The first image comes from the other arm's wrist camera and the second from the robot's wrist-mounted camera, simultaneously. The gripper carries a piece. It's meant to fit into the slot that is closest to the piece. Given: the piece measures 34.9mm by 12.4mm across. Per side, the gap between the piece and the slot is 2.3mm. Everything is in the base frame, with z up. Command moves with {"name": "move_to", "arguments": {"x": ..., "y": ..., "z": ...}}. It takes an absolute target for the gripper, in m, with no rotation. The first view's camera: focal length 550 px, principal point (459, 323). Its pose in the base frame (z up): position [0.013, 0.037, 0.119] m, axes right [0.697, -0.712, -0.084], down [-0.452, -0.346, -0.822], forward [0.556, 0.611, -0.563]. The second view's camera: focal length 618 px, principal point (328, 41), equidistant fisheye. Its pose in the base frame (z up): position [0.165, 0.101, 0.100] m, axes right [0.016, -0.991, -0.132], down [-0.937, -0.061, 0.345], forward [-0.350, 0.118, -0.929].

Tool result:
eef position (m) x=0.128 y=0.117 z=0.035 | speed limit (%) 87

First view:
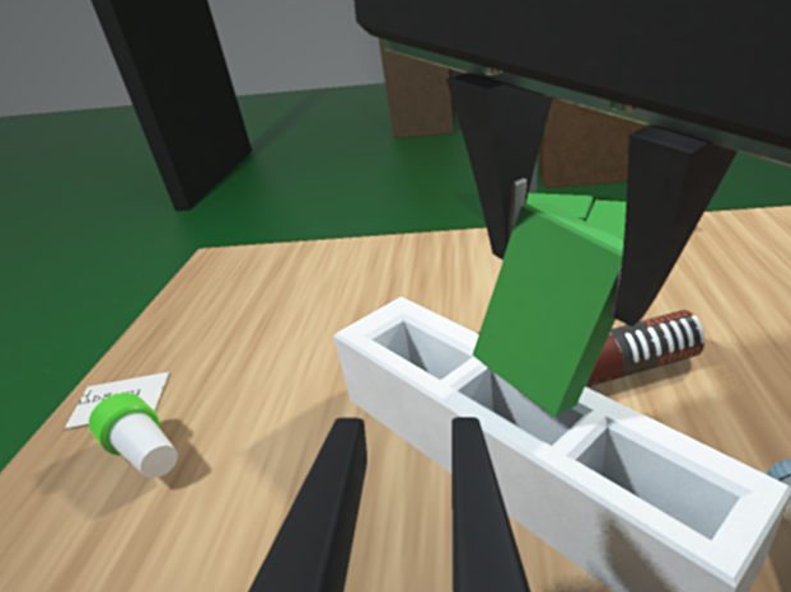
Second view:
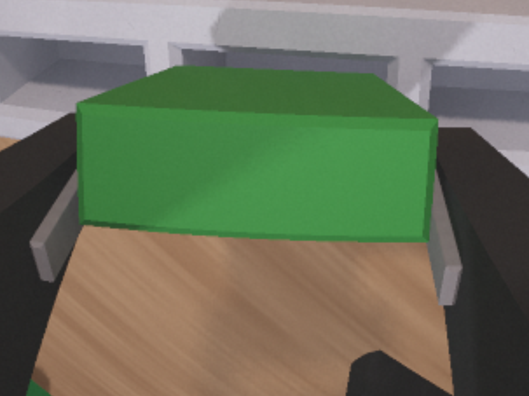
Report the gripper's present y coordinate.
0.117
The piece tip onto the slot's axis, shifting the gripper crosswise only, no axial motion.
{"name": "move_to", "arguments": {"x": 0.126, "y": 0.117, "z": 0.035}}
